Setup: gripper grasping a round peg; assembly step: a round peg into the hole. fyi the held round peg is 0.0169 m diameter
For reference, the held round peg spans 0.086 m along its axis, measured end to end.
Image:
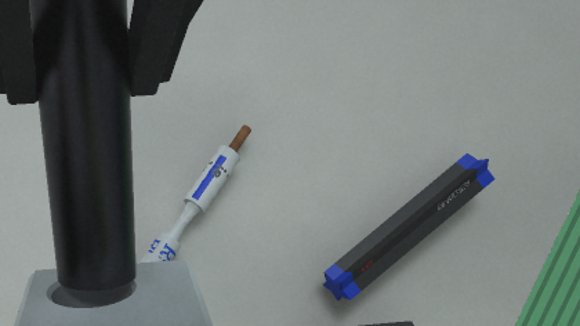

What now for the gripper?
Move the round peg 1.4 mm left and 3.7 mm towards the camera. Then guide it straight in.

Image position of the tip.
(96, 275)

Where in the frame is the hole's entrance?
(91, 288)

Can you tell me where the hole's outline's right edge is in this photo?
(131, 284)

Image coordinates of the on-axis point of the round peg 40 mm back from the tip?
(81, 61)

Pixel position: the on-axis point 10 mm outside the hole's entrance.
(86, 242)

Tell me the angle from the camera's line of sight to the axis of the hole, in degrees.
67 degrees

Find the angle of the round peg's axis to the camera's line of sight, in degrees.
70 degrees

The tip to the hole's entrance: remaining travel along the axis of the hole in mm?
1.2 mm

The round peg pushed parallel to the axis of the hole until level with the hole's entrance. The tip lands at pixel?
(97, 281)

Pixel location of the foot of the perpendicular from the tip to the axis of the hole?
(90, 283)

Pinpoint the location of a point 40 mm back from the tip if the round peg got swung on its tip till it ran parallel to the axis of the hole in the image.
(77, 62)
